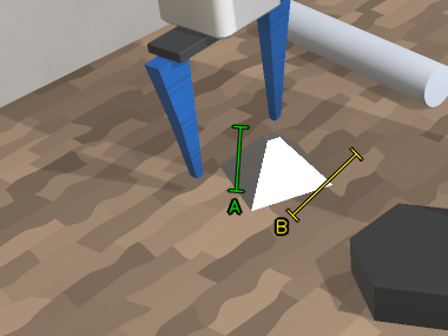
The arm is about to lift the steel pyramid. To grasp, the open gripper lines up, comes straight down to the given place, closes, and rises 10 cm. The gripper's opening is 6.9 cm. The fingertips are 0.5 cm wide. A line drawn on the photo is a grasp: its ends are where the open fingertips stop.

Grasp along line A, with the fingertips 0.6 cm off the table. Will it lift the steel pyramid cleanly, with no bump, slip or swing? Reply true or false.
false
